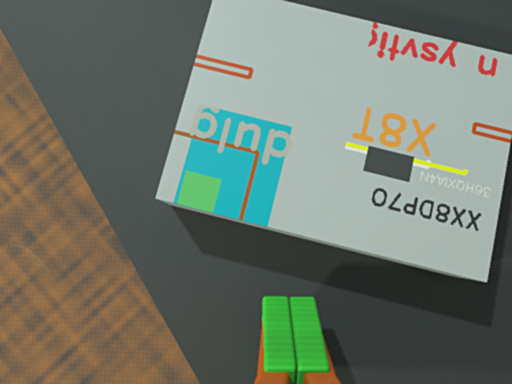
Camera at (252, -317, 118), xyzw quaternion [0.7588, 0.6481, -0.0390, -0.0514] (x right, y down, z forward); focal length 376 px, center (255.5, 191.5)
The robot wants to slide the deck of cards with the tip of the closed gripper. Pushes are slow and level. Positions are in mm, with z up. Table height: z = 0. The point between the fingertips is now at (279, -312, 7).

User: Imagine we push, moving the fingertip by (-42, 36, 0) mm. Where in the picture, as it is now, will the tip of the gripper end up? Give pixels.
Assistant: (381, 168)

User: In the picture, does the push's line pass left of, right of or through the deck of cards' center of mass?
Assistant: Right of it

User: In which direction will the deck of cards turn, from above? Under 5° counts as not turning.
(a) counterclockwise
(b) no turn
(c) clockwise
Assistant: a
